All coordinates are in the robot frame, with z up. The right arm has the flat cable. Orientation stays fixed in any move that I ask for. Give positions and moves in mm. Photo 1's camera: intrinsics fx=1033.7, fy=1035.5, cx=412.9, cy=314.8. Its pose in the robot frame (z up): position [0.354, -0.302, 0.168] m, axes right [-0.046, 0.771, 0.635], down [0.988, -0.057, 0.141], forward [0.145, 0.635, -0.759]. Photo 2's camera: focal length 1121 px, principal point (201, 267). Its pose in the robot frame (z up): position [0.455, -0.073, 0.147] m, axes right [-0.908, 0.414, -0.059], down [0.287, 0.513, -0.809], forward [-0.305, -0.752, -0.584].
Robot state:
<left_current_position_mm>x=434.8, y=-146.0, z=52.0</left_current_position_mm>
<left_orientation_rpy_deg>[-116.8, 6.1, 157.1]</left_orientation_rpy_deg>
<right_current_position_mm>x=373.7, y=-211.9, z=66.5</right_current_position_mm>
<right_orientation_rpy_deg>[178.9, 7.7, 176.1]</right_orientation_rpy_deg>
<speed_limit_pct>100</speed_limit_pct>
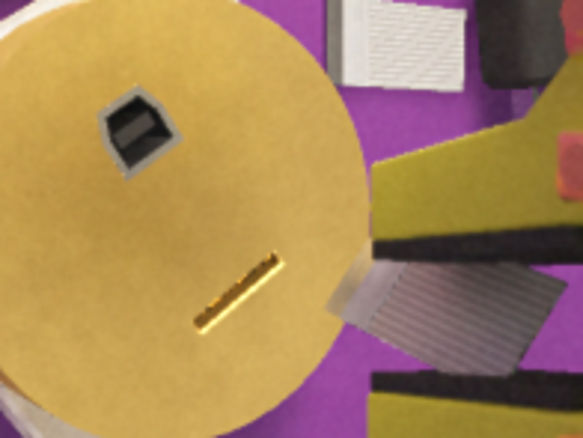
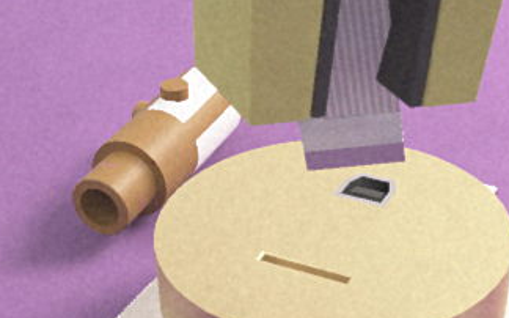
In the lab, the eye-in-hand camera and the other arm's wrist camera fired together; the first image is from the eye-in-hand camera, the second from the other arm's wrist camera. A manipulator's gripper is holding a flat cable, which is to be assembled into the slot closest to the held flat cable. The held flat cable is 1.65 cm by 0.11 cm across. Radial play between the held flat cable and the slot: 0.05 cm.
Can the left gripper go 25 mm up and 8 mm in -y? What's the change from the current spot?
x=0.0, y=-8.0, z=25.0
